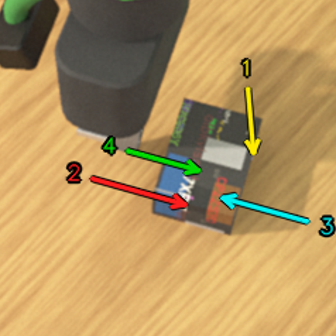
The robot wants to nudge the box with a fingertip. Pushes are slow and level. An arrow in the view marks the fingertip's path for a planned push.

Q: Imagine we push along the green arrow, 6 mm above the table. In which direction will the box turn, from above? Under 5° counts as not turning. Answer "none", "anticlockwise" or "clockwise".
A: none
